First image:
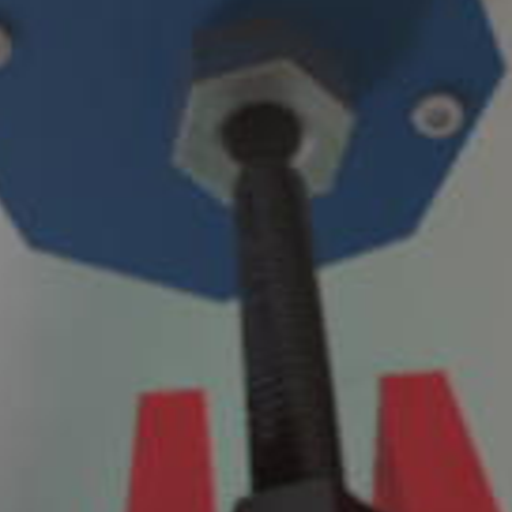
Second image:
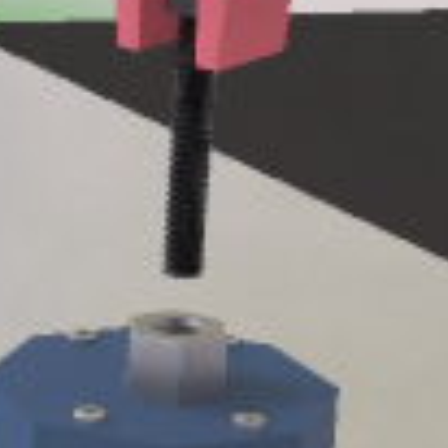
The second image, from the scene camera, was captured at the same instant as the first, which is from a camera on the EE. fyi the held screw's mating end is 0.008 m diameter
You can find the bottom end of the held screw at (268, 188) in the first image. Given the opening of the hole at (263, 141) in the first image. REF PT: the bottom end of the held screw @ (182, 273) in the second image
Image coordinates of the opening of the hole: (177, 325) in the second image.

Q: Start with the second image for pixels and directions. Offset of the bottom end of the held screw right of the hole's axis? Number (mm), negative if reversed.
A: +0.2
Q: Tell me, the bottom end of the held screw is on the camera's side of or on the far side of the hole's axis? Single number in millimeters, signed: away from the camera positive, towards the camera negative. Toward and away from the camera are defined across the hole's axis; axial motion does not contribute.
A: +0.3
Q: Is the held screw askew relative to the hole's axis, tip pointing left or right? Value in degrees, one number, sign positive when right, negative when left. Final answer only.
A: 0
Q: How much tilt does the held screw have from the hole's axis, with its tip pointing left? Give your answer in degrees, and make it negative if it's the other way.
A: 0
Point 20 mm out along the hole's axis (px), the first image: (274, 246)
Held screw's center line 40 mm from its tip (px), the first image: (295, 455)
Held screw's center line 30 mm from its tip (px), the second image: (192, 116)
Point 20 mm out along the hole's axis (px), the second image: (184, 222)
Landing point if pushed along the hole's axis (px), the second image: (178, 325)
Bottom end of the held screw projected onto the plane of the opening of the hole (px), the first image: (263, 138)
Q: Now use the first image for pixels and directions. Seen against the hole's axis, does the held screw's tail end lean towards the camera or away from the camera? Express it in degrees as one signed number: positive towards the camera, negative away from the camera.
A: 0
